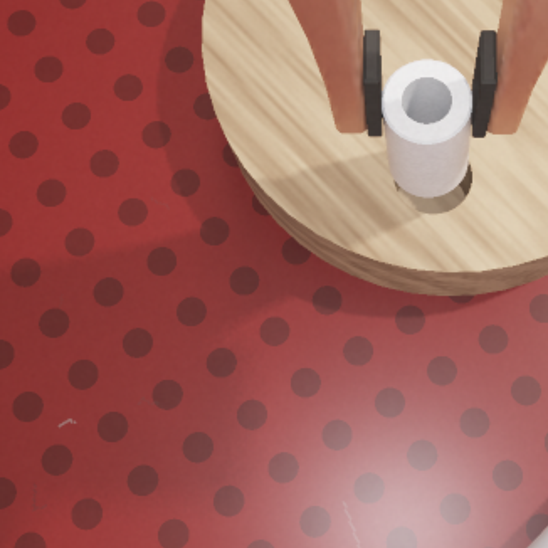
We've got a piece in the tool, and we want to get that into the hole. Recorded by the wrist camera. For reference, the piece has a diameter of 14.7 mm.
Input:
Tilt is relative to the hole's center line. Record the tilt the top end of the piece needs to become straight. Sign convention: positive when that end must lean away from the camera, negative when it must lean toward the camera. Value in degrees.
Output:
-2°
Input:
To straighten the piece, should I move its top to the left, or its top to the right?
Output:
Top to the right
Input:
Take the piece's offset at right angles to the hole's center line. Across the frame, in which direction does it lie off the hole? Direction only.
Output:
left
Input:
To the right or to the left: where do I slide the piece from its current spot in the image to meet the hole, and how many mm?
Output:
To the right, 1.2 mm
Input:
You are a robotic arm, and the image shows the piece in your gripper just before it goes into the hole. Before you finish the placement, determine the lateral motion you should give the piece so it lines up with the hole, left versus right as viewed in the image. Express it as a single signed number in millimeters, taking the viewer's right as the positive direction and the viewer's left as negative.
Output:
+1.2 mm
